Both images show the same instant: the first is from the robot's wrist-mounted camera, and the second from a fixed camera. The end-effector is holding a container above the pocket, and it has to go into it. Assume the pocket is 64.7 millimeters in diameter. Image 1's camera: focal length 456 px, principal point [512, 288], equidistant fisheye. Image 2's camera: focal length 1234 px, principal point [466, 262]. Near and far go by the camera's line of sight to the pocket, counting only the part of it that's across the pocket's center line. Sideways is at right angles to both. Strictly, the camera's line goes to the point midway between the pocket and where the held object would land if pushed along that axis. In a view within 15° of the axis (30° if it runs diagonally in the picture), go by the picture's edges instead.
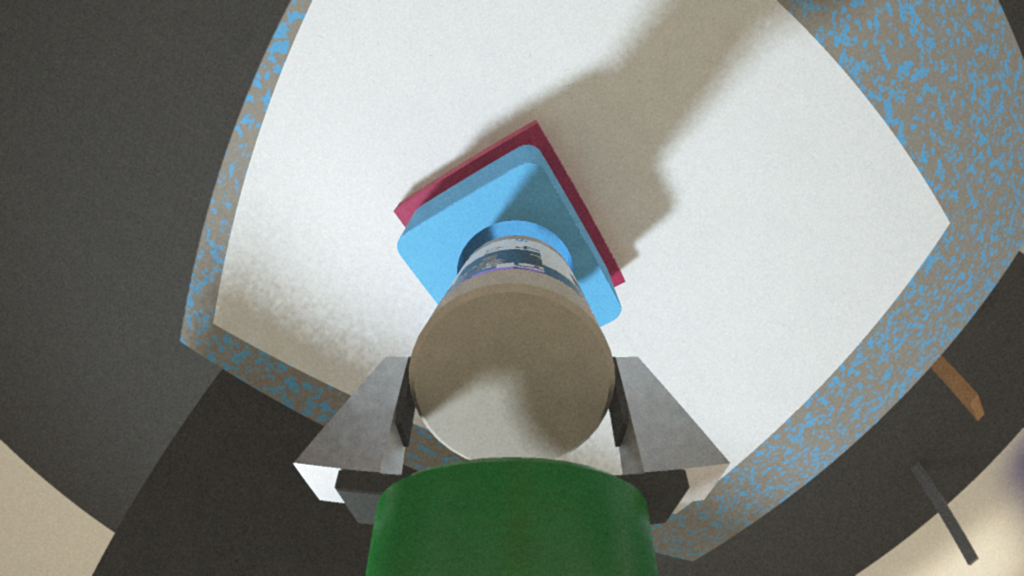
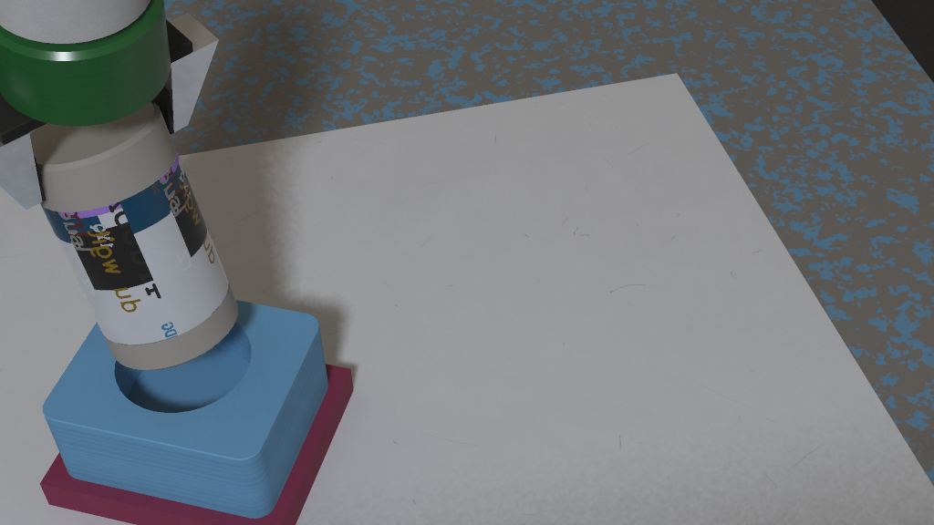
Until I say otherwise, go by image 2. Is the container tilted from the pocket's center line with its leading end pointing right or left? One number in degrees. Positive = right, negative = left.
7

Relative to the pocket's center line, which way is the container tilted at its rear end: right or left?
left

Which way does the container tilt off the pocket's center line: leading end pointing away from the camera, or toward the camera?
toward

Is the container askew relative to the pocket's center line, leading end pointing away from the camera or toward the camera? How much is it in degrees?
toward, 14°

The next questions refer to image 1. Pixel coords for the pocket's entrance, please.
[515, 275]

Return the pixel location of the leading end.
[516, 293]

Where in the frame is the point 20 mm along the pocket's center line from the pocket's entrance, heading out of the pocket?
[515, 293]

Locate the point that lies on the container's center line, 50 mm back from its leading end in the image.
[514, 324]

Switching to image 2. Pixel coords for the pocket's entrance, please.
[183, 359]

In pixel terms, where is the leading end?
[176, 330]

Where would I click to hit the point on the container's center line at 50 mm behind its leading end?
[138, 242]

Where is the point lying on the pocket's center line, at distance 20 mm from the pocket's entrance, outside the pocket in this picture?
[175, 331]

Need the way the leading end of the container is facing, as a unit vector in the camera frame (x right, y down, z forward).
[0.21, 0.81, 0.55]

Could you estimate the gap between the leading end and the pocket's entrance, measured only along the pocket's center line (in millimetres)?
20.0 mm

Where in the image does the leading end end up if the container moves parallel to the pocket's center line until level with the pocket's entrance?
[184, 358]

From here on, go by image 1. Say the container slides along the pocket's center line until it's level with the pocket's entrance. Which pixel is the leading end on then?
[516, 275]

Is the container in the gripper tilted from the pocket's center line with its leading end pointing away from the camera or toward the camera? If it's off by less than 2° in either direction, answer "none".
away

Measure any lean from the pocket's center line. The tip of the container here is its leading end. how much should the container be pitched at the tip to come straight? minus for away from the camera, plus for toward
+15°

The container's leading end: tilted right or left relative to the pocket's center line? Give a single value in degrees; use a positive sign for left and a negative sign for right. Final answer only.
-1
